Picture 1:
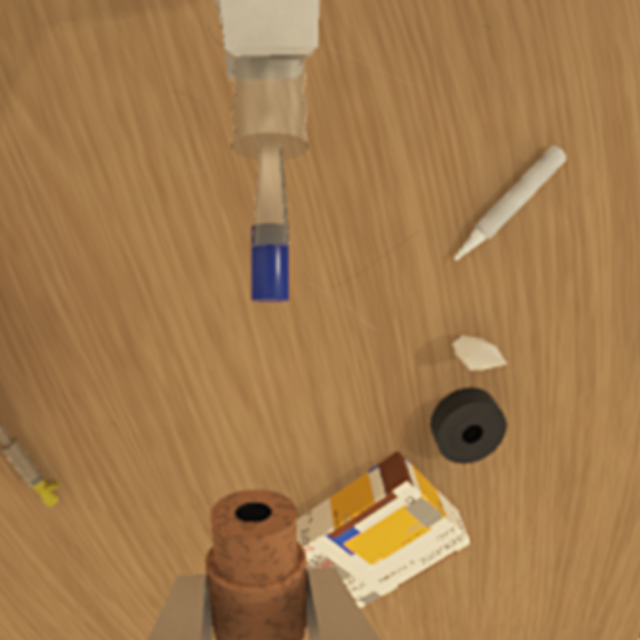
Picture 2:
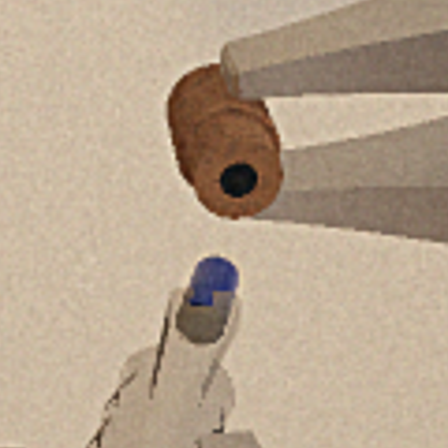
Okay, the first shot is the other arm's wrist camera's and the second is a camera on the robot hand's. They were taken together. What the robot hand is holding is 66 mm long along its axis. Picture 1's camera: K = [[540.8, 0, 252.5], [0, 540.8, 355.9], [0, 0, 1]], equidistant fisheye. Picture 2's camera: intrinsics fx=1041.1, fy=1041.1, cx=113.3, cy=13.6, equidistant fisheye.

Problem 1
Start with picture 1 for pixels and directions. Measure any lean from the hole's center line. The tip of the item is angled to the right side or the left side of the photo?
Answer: It is angled to the left side.
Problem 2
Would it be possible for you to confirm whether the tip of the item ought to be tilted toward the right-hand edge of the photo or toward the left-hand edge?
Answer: It ought to be tilted toward the right-hand edge.
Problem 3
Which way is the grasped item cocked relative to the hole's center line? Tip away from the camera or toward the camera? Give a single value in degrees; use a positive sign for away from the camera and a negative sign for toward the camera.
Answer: -18
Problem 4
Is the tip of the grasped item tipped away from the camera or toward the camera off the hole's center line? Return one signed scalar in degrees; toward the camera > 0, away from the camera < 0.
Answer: 18
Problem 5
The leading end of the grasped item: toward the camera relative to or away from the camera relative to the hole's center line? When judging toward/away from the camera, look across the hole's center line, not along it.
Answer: away
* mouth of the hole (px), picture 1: [253, 512]
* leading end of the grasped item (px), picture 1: [270, 300]
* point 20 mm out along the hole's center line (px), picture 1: [246, 383]
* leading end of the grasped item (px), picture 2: [216, 275]
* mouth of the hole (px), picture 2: [238, 180]
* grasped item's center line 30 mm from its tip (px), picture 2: [158, 442]
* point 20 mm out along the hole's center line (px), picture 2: [264, 255]
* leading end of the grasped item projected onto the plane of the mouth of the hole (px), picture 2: [187, 160]
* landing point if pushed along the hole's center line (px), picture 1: [276, 485]
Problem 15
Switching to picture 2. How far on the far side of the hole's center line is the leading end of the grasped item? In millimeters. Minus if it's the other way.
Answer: -5.4
